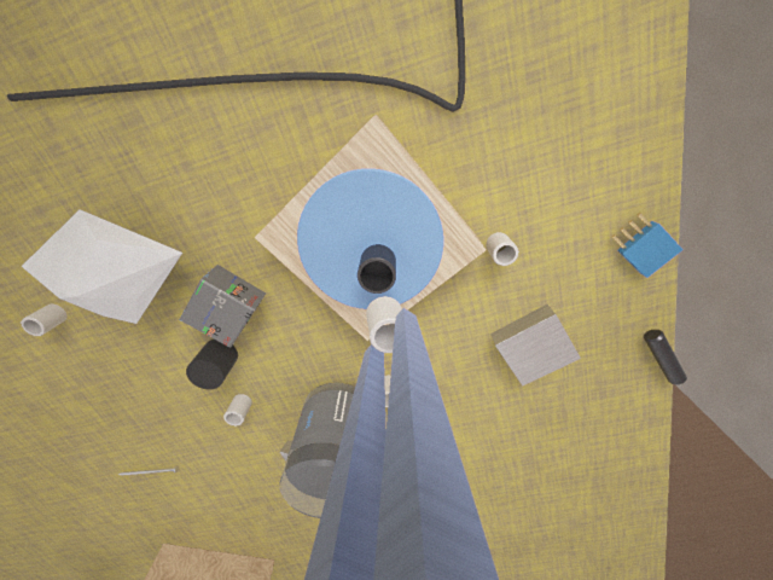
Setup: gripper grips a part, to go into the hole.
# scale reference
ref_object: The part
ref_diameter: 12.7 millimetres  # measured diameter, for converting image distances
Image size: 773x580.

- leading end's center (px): (384, 313)
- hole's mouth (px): (376, 276)
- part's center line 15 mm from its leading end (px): (389, 334)
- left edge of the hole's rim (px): (360, 275)
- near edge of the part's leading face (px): (385, 296)
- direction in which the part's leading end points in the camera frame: [-0.12, -0.41, 0.91]
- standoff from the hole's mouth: 35.5 mm
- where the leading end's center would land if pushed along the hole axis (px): (386, 273)
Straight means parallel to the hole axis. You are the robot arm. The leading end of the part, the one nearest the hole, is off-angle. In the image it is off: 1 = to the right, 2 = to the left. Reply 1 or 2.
2
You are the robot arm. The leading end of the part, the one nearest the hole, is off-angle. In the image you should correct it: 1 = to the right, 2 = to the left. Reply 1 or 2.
1
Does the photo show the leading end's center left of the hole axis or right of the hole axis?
right
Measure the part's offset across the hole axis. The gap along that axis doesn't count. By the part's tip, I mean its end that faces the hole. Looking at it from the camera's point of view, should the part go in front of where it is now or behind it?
behind
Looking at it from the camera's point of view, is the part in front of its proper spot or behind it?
front
